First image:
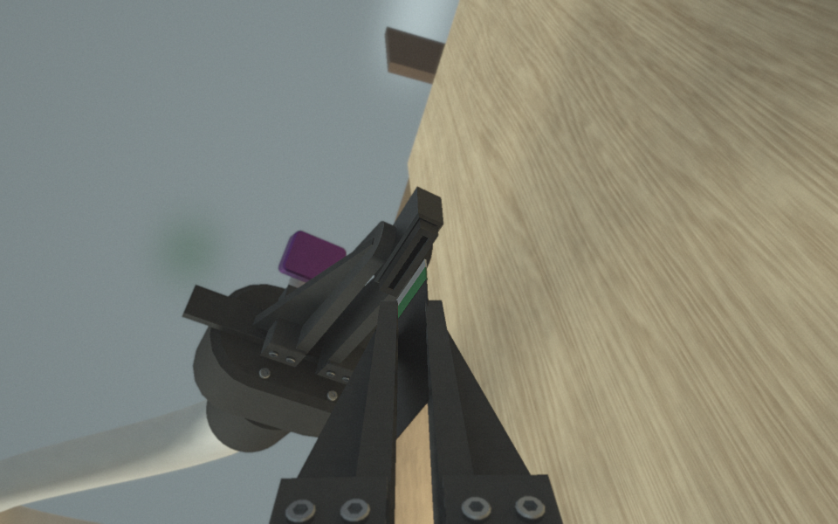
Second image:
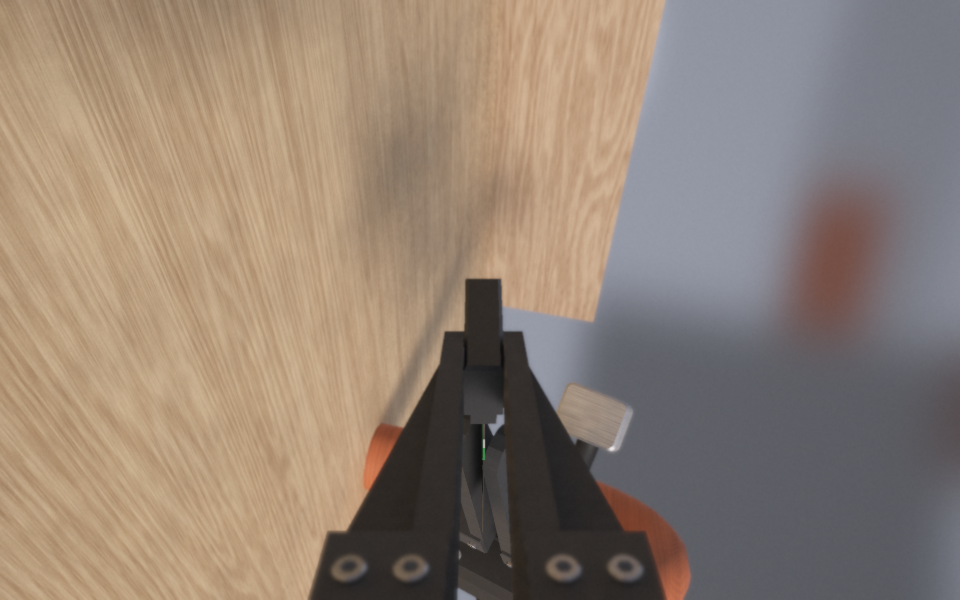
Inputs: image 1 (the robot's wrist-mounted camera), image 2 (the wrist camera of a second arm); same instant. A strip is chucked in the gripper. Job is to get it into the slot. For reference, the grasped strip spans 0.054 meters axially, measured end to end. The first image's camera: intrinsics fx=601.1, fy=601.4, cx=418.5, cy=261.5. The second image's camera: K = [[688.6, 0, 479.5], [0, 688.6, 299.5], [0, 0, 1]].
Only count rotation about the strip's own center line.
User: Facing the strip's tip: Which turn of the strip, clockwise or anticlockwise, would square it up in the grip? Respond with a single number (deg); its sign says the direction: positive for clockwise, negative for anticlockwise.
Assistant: 29

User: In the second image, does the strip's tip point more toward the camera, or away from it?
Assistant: toward
